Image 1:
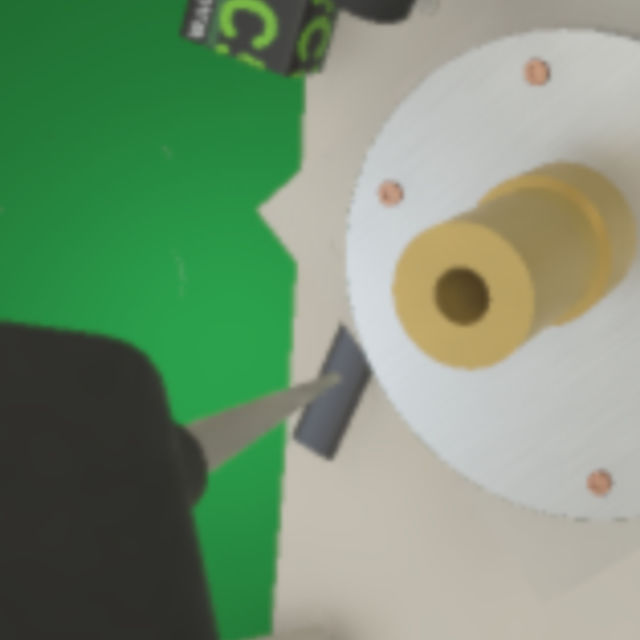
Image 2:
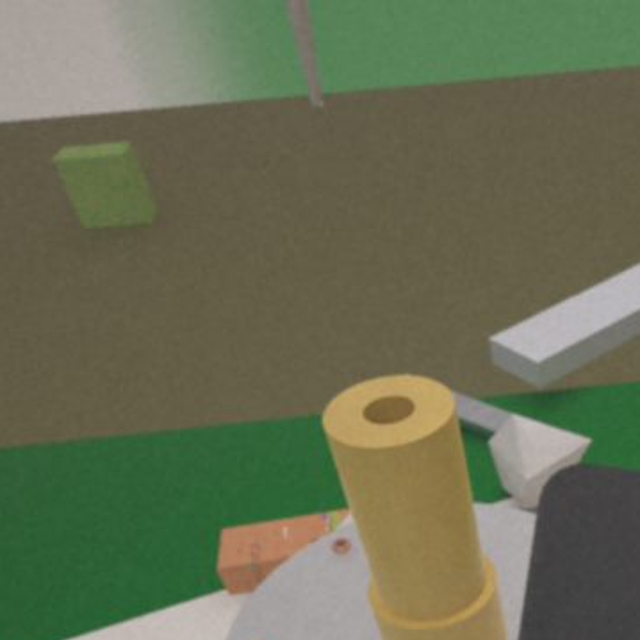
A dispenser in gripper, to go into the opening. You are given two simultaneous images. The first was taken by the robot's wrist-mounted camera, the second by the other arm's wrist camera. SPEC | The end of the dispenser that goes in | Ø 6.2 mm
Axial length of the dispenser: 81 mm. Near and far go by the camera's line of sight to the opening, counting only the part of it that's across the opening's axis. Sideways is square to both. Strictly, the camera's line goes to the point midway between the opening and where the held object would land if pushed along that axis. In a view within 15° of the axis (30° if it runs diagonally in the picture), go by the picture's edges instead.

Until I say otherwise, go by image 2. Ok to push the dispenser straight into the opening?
No. Swing the dispenser's rear end 2 deg left, pivoting on its tip. Move the dispenser 2 mm to the near side. Then slide it straight in.
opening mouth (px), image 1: [461, 296]
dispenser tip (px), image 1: [335, 377]
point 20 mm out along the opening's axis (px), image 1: [412, 325]
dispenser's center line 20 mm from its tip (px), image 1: [256, 418]
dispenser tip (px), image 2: [317, 105]
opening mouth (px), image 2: [388, 409]
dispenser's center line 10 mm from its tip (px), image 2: [297, 10]
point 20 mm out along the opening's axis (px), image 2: [359, 290]
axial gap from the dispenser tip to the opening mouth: 44 mm
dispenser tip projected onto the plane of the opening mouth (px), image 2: [391, 404]
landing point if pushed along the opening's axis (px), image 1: [455, 304]
